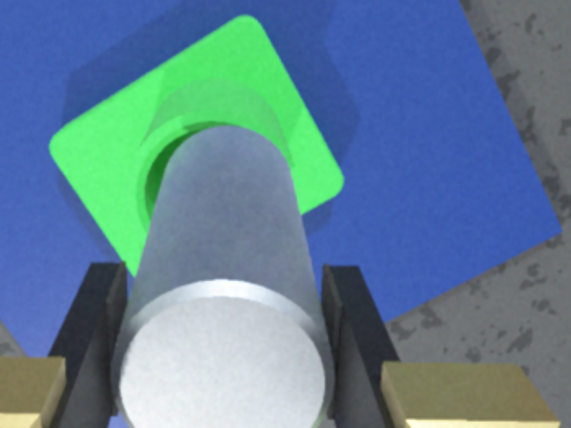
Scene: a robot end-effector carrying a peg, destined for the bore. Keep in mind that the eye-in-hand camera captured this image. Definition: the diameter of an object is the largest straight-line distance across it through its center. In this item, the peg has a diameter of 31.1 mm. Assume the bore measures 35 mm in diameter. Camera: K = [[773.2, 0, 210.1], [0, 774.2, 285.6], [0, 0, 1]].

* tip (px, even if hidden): [227, 188]
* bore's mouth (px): [212, 198]
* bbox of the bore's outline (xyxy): [143, 129, 281, 263]
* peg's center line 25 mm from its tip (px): [226, 226]
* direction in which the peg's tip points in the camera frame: [0.03, -0.43, 0.90]
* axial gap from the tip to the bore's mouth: 9.2 mm
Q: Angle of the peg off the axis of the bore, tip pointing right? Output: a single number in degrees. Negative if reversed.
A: 1
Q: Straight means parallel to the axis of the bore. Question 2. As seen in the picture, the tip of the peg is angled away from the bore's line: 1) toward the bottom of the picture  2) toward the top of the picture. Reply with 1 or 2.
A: 2
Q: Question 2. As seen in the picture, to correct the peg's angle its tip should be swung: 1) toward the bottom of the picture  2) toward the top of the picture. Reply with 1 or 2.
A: 1
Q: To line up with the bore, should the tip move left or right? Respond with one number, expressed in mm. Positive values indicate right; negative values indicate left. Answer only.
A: -3.8
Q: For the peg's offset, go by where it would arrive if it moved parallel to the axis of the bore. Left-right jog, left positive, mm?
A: 3.8 mm
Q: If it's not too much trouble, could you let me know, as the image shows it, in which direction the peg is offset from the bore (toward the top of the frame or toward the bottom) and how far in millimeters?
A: Toward the top of the frame, 5.0 mm
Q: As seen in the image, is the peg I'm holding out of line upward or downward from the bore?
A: upward
